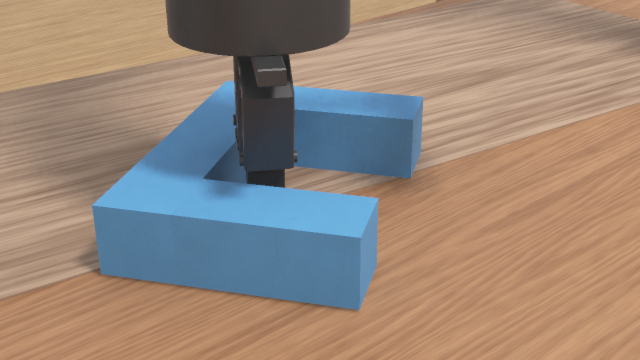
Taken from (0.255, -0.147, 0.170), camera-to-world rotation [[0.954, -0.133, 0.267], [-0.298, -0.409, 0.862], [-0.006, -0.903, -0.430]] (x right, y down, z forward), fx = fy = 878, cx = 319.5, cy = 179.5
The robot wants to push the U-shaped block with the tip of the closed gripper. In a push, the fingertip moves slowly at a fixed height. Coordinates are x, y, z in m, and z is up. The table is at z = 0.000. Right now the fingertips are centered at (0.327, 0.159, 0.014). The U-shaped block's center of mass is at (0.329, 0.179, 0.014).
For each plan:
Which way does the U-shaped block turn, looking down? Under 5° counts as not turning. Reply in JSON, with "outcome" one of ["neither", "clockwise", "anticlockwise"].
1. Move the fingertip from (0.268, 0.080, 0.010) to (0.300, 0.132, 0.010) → {"outcome": "neither"}
